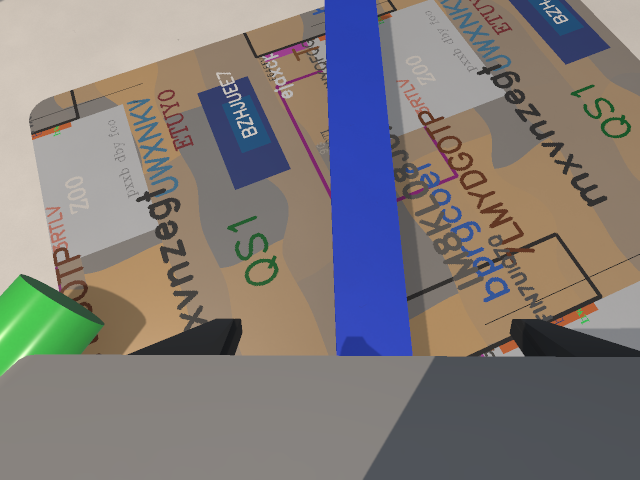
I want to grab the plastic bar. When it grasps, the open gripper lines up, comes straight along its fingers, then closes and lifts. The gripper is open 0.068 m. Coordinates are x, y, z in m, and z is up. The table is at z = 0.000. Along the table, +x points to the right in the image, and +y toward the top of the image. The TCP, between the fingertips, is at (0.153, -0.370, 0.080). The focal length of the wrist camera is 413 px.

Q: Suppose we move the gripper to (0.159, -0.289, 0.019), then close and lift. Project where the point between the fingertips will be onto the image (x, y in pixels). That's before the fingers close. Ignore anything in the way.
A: (366, 176)

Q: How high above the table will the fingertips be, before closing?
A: 0.019 m

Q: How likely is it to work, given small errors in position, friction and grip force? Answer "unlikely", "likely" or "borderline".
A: borderline

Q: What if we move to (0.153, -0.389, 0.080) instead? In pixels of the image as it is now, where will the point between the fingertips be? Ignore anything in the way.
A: (378, 408)

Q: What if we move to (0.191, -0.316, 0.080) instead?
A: (491, 147)
